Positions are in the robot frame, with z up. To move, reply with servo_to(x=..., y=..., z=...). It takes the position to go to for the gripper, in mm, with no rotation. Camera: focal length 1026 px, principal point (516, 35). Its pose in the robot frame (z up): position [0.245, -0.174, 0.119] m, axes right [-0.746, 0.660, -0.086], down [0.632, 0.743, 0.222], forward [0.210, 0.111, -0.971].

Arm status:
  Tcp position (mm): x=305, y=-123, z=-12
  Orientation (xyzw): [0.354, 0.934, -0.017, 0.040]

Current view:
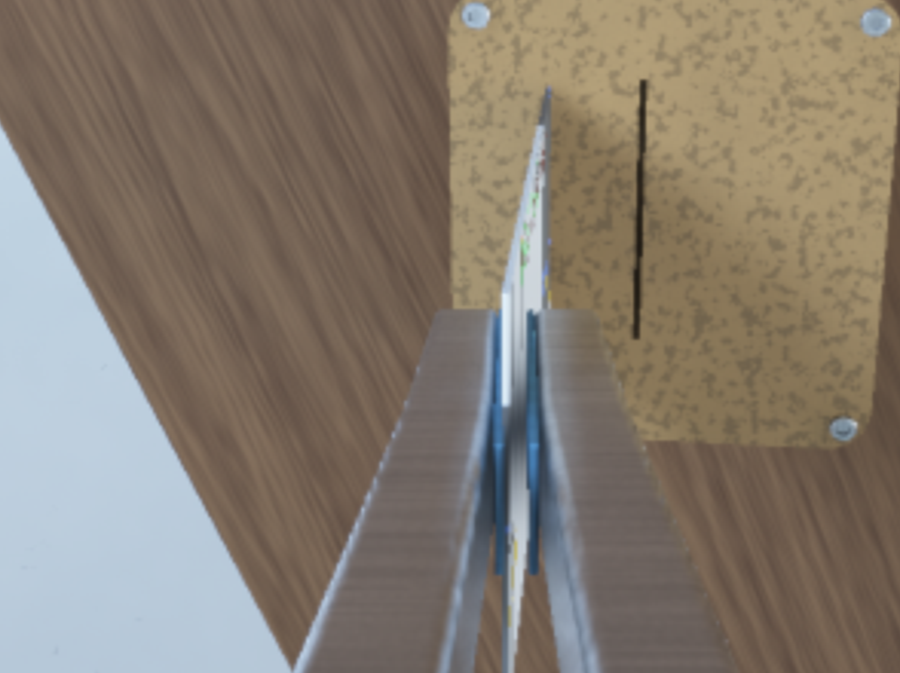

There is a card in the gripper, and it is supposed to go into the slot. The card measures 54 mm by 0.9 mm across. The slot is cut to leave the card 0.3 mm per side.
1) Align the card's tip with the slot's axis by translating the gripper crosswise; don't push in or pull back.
servo_to(x=290, y=-112, z=-12)
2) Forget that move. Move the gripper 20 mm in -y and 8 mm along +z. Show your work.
Now at x=305, y=-123, z=-12
Move by x=0, y=-20, z=8
x: 305 + 0 = 305
y: -123 - 20 = -143
z: -12 + 8 = -4
Answer: servo_to(x=305, y=-143, z=-4)
